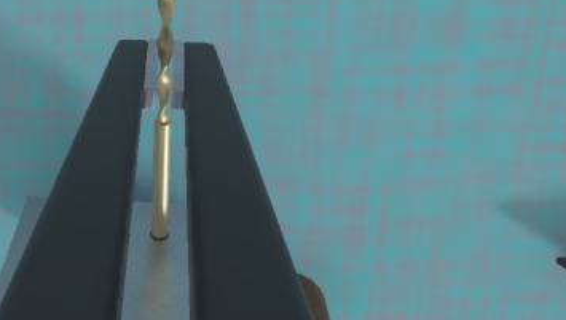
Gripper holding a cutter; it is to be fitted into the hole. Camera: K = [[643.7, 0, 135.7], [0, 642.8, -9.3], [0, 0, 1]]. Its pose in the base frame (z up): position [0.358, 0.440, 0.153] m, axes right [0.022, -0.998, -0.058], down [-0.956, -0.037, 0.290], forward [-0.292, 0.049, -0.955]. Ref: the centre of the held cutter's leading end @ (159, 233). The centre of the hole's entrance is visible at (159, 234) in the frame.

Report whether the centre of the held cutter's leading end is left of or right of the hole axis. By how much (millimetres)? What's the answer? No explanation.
0.0 mm
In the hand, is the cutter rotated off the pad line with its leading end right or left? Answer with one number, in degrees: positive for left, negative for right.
0
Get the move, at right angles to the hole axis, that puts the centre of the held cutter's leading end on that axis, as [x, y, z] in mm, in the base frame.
[0.0, 0.0, 0.0]
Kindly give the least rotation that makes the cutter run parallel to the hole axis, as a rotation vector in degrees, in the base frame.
[0, 0, 0]
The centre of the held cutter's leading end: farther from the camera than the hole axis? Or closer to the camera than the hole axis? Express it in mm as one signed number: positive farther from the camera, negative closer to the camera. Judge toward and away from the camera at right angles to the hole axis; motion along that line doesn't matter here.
0.0
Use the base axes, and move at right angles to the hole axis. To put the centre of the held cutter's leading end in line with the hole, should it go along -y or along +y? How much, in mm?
0.0 mm
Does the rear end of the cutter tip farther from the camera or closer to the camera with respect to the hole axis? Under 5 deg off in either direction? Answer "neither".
neither
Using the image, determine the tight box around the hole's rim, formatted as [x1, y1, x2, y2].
[150, 228, 168, 240]
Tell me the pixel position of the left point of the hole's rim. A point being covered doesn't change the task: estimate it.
(150, 233)
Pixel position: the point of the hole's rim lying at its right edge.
(168, 235)
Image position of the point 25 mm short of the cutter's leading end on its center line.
(162, 134)
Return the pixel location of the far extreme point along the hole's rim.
(159, 228)
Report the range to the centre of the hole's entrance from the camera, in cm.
15.4 cm
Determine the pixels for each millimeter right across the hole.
4.5
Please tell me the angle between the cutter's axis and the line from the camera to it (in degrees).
53
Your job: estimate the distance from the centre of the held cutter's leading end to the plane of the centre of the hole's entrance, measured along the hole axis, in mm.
0.2
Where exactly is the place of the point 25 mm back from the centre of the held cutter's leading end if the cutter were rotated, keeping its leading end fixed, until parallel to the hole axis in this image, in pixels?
(163, 134)
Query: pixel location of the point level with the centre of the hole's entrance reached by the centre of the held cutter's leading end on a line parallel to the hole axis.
(159, 234)
